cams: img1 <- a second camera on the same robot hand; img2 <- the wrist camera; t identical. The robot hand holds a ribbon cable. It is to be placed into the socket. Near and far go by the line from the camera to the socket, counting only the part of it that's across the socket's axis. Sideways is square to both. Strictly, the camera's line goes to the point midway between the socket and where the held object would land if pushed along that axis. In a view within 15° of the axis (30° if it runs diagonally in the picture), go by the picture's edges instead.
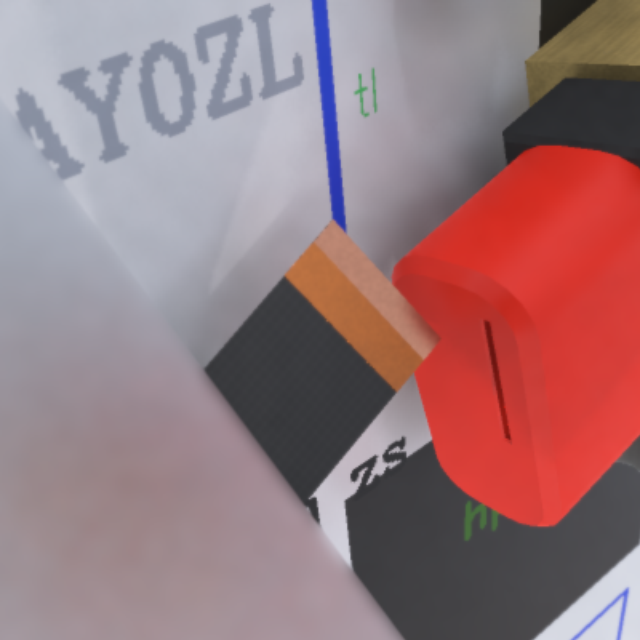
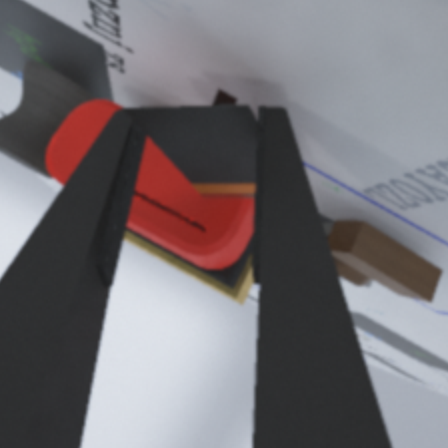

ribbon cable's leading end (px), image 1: [388, 281]
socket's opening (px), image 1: [496, 385]
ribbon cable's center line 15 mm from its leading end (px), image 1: [318, 363]
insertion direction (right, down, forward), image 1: [0.74, -0.63, 0.24]
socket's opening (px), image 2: [163, 207]
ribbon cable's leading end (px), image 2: [250, 197]
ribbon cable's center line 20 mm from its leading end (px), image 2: [228, 167]
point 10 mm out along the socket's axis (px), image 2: [155, 198]
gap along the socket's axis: 4.4 mm
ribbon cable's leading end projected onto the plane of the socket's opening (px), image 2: [251, 201]
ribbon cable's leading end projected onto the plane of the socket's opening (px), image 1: [409, 262]
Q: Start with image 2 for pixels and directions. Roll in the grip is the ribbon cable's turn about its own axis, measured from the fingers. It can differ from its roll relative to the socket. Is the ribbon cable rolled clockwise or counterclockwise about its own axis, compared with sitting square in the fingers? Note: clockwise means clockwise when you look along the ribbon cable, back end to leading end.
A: clockwise
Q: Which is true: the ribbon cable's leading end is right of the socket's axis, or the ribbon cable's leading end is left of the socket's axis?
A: right
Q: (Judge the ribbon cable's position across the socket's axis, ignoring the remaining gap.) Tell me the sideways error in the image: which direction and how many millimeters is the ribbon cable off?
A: Right, 21.7 mm
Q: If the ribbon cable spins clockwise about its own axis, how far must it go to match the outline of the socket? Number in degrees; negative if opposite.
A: 23
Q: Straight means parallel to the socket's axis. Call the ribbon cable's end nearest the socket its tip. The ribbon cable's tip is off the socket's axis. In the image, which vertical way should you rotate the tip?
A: Up
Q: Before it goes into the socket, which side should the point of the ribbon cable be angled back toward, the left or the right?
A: It should be angled back toward the left.
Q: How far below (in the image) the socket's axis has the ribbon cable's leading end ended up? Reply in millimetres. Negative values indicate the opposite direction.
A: -1.6
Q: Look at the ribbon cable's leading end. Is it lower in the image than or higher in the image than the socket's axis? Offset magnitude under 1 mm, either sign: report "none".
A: higher
